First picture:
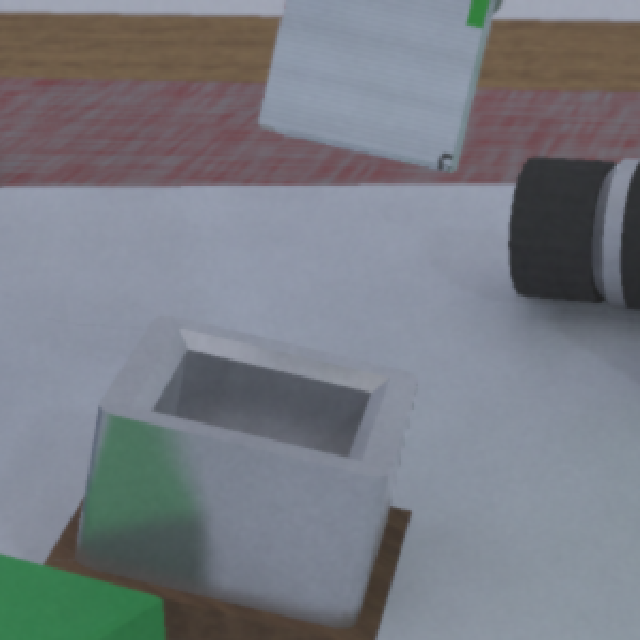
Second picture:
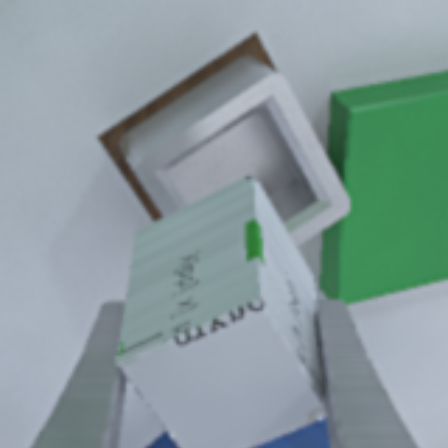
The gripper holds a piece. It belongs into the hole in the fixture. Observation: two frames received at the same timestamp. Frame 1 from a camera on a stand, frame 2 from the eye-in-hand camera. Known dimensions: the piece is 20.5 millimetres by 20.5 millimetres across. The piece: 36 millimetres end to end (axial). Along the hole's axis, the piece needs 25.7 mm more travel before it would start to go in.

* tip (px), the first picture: (360, 151)
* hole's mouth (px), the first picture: (266, 391)
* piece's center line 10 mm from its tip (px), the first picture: (381, 60)
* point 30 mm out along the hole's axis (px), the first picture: (317, 128)
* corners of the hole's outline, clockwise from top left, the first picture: (190, 335), (374, 379), (348, 451), (149, 404)
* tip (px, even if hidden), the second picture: (226, 252)
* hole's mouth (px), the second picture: (247, 188)
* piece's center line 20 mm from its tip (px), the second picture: (226, 323)
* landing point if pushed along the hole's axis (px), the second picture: (190, 201)
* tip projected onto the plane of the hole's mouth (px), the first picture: (315, 367)
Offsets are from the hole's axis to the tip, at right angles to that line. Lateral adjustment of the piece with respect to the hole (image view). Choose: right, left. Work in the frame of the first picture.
Left
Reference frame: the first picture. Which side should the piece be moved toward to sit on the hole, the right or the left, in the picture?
left
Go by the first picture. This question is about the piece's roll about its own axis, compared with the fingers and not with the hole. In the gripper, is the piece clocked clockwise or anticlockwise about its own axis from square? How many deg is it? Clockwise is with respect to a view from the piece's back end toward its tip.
29 degrees anticlockwise
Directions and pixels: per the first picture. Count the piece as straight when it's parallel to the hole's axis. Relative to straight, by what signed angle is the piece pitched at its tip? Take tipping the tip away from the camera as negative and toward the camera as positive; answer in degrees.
+17°
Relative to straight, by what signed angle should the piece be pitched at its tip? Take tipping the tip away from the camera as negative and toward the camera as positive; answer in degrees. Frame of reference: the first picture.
-17°
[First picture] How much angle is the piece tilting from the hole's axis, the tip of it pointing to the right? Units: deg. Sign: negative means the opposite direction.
-1
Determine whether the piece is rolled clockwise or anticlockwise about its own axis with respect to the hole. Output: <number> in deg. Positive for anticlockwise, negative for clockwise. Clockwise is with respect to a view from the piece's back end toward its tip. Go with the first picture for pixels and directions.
0
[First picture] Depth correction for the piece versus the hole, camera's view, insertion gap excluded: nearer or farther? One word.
nearer
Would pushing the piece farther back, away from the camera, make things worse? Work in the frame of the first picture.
Yes
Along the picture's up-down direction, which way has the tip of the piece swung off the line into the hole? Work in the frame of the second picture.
Upward
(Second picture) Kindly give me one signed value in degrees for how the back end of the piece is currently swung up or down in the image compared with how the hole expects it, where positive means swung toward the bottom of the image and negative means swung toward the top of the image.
+8°
